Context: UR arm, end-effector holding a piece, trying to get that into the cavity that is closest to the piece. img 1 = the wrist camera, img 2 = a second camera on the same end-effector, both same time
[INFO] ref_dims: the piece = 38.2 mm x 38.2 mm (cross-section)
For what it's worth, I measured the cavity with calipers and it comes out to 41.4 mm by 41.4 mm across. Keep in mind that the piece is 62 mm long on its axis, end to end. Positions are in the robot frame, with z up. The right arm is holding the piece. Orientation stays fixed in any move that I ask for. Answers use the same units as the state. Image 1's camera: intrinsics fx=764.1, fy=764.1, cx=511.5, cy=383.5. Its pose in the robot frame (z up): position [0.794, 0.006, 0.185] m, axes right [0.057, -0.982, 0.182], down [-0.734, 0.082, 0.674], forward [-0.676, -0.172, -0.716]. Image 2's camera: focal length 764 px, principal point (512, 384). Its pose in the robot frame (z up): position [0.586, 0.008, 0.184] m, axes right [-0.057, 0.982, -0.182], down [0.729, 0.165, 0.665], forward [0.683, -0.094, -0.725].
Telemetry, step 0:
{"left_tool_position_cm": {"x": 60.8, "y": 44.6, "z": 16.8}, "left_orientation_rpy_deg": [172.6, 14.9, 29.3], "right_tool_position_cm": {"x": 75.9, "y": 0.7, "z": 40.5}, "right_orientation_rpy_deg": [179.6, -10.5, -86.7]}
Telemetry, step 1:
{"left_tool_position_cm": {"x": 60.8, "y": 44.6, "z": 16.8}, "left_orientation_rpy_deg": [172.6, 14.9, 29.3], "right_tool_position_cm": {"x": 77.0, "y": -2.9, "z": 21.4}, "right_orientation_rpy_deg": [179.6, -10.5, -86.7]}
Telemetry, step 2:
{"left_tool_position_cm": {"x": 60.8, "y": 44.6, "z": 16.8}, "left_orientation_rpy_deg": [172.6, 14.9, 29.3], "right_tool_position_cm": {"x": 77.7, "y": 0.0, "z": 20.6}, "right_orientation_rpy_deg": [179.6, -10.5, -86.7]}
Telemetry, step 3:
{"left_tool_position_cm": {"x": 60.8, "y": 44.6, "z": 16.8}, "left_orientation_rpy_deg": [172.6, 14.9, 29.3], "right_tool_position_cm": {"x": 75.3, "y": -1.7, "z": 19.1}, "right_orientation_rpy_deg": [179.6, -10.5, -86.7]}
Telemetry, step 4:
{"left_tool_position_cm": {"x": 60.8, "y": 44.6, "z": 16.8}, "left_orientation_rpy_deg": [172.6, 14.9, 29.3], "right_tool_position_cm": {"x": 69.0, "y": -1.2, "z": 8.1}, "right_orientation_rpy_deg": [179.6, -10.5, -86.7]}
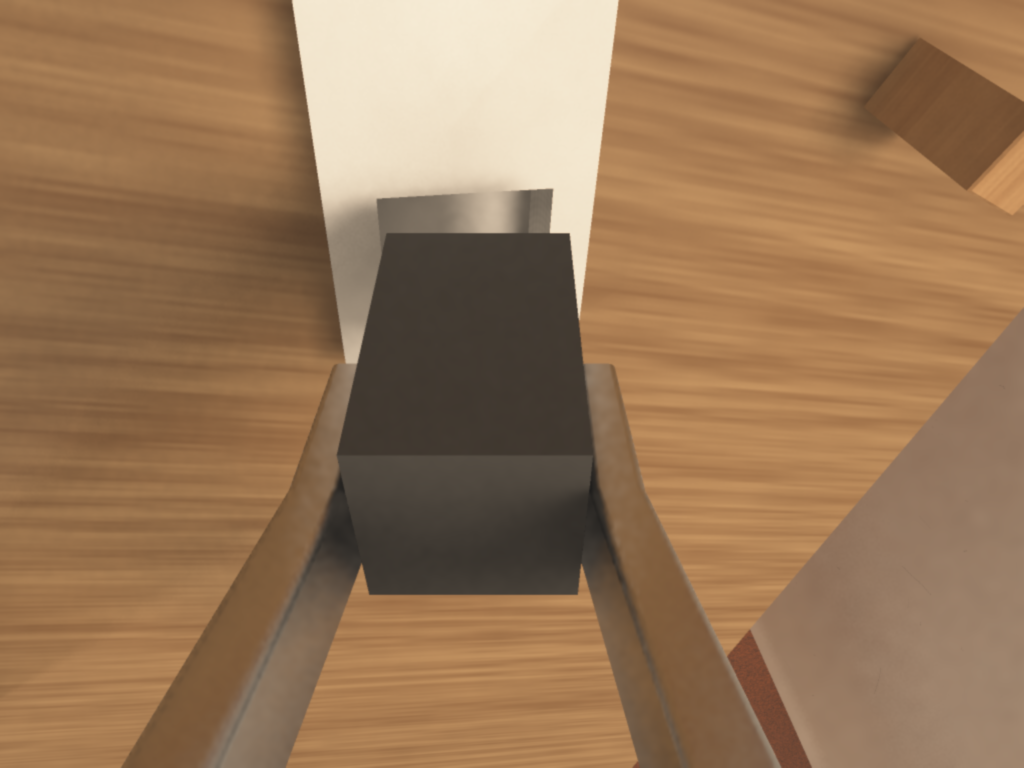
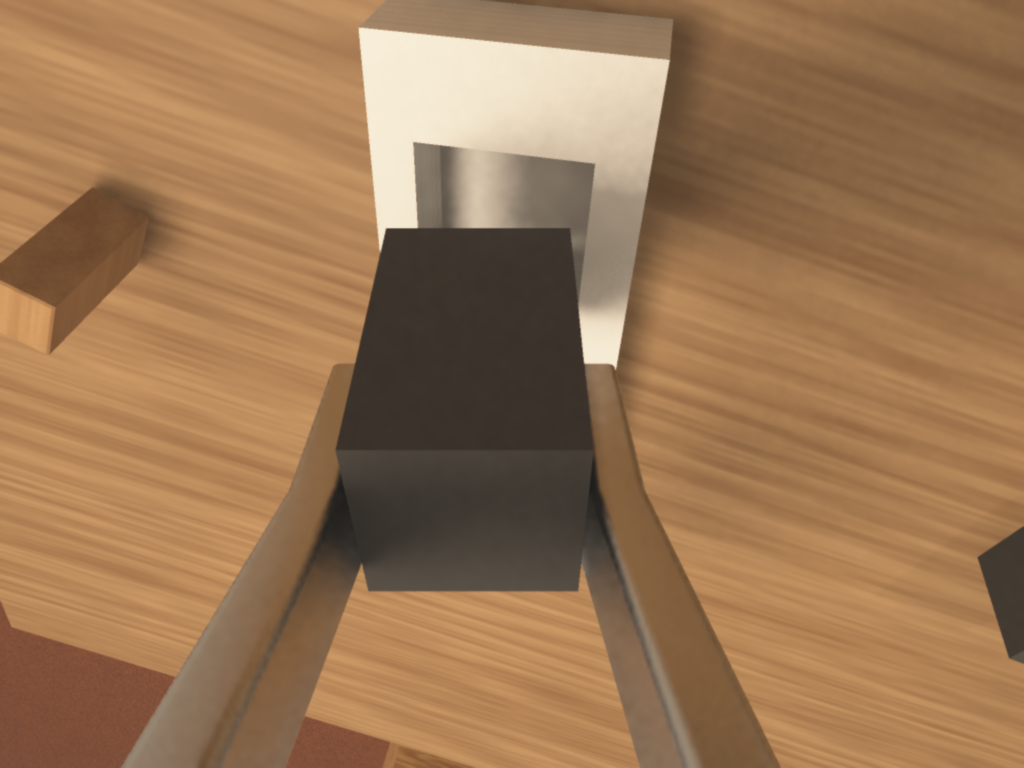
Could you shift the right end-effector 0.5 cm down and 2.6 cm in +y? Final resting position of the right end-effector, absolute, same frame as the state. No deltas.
{"x": 69.0, "y": 1.4, "z": 7.6}
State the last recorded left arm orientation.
[172.6, 14.9, 29.3]
